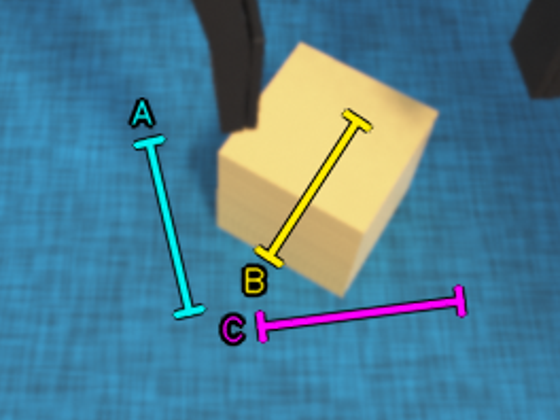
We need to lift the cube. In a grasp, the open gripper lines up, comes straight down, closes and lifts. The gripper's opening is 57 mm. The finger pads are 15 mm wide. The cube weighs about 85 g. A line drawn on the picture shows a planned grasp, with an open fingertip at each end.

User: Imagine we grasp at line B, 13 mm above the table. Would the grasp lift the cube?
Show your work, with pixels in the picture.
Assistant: Open fingertips: (269, 256) and (357, 120)
Way in: clear.
The fingers overlap it by 32 mm from their tips.
Width at the pads: 45 mm
Once gripped, the pads press on it head-on.
Weight: about 85 g
Center of mass: (321, 172), 1 mm horizontally from the middle of where it's gripped
The pads can hold that.
Answer: Yes.
